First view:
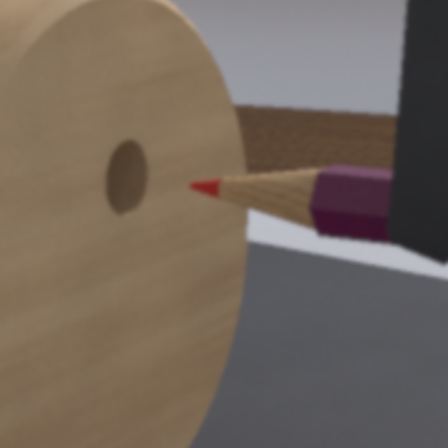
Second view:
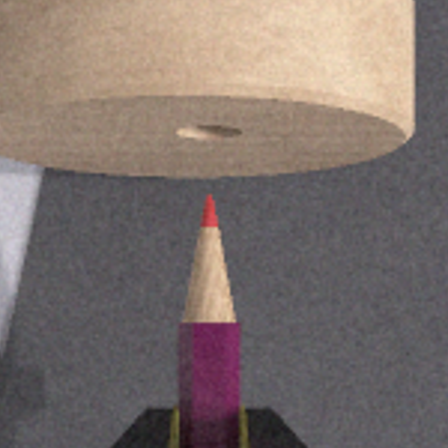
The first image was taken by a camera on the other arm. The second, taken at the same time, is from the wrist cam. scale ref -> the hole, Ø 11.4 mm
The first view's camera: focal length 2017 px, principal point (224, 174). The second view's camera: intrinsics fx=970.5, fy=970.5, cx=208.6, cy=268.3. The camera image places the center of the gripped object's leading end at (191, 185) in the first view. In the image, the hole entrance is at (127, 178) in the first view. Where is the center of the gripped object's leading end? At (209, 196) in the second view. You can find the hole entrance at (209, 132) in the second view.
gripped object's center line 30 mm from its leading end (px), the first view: (379, 206)
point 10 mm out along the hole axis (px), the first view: (185, 184)
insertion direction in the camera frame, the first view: [-0.86, -0.09, 0.50]
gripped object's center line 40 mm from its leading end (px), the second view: (209, 430)
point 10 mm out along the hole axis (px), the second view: (209, 189)
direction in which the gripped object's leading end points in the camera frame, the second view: [0.00, -1.00, 0.06]
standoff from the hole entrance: 11 mm
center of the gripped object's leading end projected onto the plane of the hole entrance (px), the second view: (209, 132)
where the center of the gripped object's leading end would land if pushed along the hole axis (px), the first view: (126, 178)
